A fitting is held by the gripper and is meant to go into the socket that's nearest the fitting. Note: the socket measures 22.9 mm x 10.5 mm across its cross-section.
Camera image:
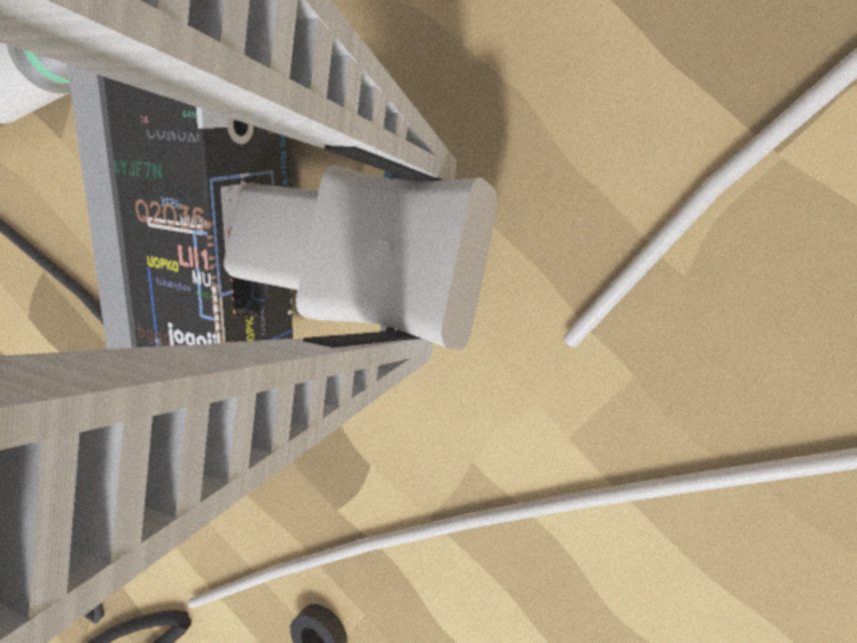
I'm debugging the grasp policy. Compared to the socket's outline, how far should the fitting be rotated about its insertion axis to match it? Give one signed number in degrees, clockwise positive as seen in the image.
-22.6°
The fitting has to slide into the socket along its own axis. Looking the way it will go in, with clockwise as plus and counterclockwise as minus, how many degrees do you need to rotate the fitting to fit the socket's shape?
-22.6°
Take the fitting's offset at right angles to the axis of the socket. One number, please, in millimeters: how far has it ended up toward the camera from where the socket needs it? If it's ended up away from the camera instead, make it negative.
+3.8 mm
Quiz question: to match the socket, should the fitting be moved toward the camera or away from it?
Away from it
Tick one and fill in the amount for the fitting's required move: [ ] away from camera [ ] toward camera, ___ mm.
Away from camera, 3.8 mm
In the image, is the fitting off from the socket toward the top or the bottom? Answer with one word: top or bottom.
top
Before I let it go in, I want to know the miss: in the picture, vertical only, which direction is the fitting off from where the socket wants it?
Up
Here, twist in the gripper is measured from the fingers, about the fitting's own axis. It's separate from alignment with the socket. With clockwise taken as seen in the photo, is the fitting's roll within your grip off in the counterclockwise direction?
No
